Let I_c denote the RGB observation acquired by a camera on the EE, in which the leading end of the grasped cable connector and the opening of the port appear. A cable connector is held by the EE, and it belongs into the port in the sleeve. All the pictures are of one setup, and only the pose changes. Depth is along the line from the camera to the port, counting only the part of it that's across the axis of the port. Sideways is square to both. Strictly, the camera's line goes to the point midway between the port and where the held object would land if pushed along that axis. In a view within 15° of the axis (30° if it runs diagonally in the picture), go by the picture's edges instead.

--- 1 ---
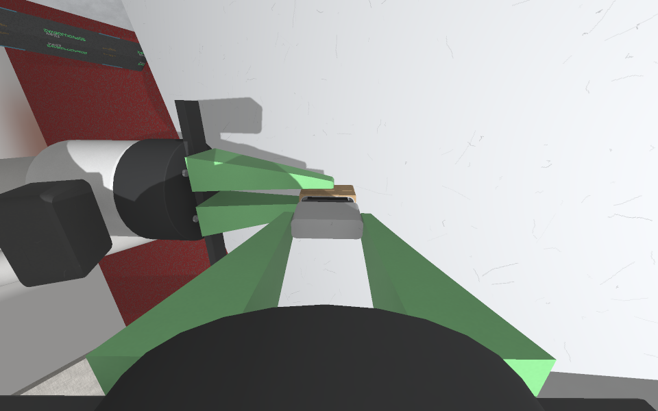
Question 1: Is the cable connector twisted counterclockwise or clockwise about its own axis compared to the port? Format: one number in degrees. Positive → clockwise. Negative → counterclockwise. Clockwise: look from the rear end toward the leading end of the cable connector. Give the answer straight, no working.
0
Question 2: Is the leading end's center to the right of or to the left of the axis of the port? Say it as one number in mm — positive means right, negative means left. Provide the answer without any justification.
0.0
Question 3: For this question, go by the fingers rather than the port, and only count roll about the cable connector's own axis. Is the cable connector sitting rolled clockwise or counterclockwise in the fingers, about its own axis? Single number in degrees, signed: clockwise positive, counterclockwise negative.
0
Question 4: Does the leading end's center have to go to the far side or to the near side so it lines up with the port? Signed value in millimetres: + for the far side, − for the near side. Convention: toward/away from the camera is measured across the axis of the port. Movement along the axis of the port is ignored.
-0.1
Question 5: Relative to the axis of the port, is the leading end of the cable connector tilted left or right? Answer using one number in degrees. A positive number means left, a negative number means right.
0
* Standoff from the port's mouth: 4.2 mm

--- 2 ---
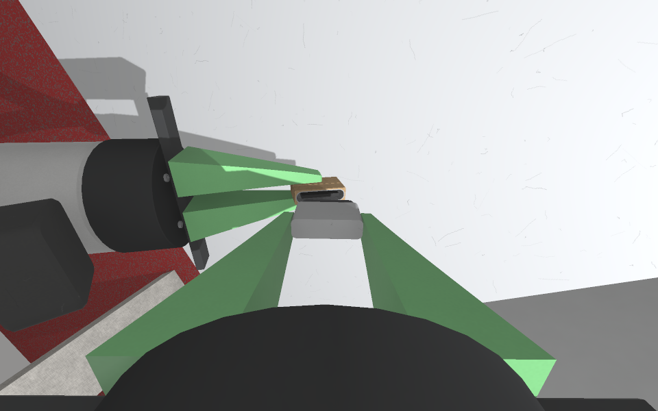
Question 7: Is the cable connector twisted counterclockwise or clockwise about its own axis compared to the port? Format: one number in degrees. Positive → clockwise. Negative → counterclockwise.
-1
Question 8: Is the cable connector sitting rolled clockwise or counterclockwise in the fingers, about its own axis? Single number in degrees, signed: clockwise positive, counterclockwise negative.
0
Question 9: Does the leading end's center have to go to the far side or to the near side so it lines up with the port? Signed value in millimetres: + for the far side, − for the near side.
+2.0
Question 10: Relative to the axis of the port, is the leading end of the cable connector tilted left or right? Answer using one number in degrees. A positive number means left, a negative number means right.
-11
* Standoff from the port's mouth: 18.8 mm

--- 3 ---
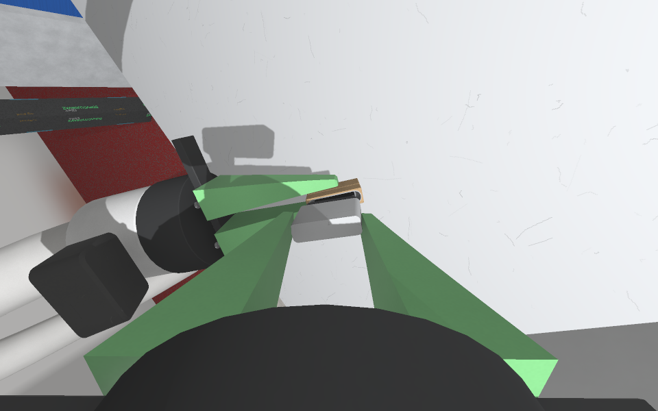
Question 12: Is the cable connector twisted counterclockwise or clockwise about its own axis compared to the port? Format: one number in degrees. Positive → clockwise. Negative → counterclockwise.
+2
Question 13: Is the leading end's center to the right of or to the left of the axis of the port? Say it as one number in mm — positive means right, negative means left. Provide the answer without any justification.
-2.2
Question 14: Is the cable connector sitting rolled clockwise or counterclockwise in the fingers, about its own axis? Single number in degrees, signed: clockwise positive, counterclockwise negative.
-13
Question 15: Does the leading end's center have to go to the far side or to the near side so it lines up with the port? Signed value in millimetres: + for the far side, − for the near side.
-0.6
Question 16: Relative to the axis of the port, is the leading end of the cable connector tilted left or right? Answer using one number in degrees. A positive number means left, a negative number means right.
-6
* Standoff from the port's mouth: 4.1 mm
